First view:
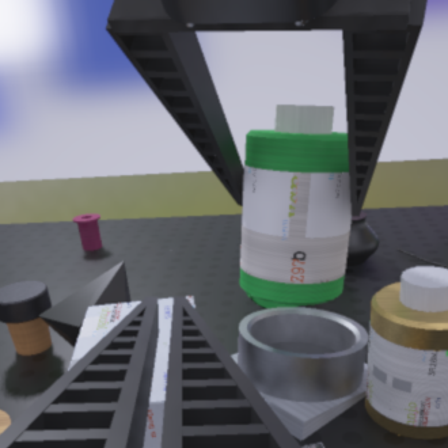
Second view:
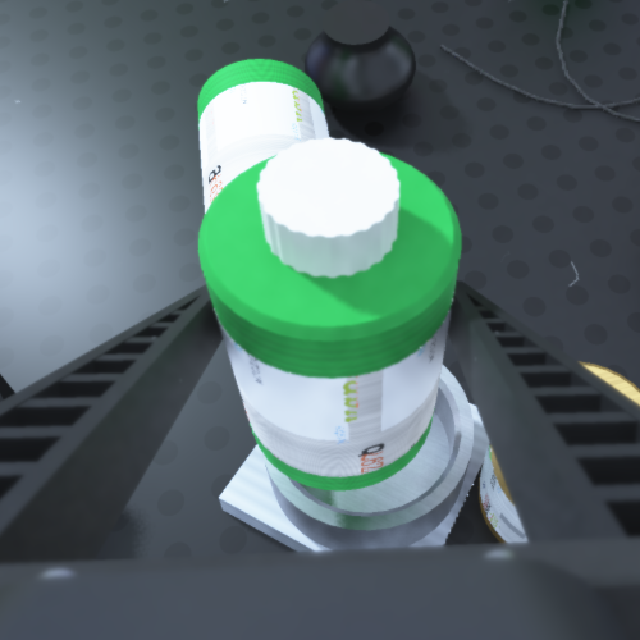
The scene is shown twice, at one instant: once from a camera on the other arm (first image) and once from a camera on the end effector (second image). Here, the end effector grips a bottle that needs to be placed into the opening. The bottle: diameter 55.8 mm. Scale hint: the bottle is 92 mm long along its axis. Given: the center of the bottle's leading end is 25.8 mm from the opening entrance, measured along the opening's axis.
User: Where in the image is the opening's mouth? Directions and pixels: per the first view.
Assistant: [302, 329]
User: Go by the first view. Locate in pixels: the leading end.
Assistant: [290, 288]
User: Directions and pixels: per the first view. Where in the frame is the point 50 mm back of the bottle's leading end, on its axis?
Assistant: [297, 195]
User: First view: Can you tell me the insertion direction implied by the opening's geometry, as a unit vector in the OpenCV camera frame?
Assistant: [-0.03, 0.92, 0.39]
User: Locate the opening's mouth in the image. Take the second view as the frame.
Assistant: [368, 424]
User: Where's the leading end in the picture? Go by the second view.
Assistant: [343, 406]
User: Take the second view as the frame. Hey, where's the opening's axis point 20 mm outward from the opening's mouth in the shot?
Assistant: [368, 396]
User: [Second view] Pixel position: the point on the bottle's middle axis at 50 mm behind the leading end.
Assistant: [337, 310]
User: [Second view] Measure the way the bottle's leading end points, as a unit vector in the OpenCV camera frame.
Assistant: [-0.06, 0.58, 0.81]
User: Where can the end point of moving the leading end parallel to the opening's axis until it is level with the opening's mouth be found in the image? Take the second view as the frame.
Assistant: [345, 442]
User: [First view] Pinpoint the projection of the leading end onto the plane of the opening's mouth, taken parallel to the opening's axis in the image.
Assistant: [286, 331]
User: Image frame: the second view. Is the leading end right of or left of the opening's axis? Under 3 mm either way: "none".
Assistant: left
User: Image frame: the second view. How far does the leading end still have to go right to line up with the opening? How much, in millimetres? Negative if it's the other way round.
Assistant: 8.0
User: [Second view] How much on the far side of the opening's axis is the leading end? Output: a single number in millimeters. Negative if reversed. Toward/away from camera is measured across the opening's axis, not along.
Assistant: -6.4
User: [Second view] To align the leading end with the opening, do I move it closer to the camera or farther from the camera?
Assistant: farther
